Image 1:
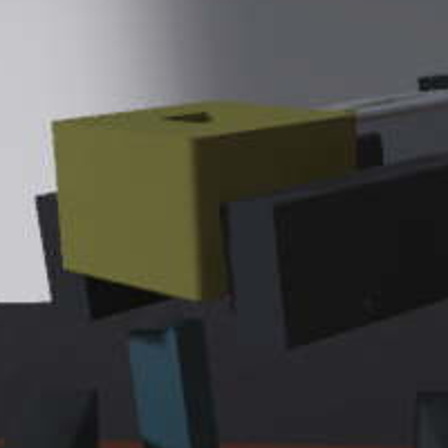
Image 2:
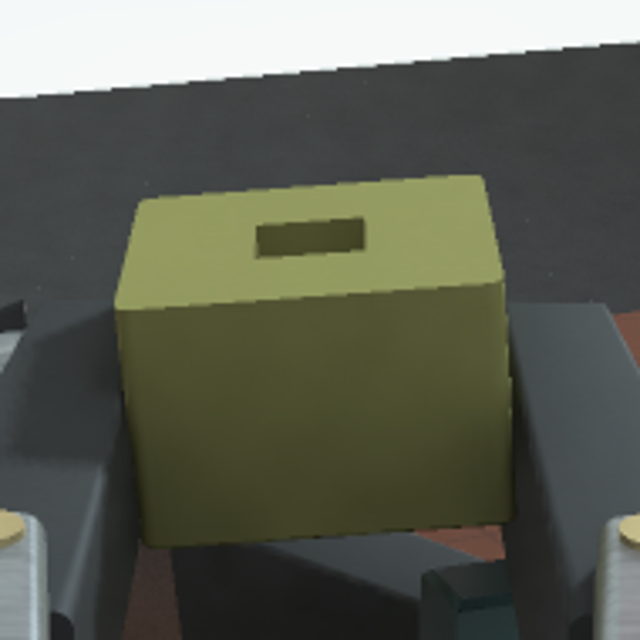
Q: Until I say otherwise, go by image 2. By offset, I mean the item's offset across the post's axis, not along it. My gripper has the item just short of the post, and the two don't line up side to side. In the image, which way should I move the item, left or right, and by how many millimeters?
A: Right, 11.1 mm
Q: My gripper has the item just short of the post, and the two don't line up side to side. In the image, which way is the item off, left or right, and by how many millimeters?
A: Left, 11.1 mm
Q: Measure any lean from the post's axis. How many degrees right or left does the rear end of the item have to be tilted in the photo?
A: 5° right.
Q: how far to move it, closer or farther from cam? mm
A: closer, 0.6 mm
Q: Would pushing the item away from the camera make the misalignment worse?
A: Yes
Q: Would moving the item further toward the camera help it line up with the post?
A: Yes
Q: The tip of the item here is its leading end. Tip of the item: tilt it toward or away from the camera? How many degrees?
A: Toward, 2°
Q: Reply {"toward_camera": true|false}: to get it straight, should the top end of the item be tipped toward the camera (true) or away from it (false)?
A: {"toward_camera": false}
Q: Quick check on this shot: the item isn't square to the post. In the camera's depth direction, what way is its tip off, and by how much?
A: Away from the camera, 2°
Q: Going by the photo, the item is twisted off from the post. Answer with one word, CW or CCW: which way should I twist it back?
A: CCW
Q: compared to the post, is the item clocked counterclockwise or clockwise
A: clockwise
